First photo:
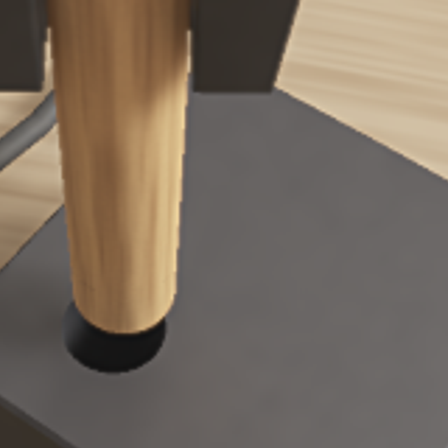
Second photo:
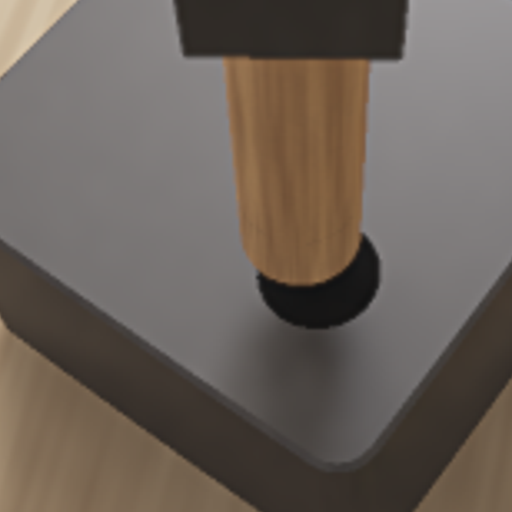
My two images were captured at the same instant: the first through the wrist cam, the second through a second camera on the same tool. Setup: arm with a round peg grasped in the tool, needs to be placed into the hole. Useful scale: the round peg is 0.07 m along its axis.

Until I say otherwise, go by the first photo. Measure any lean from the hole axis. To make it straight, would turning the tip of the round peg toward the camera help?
Yes
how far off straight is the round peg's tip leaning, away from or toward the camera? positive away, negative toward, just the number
+4°
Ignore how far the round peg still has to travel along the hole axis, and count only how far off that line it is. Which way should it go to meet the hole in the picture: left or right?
Left
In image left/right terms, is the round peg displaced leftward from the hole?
No
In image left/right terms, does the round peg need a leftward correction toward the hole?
Yes
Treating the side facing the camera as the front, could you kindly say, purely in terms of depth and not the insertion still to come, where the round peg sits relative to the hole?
Behind it
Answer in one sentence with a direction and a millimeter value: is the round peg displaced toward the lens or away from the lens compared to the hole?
It is displaced 1.6 mm away from the lens.
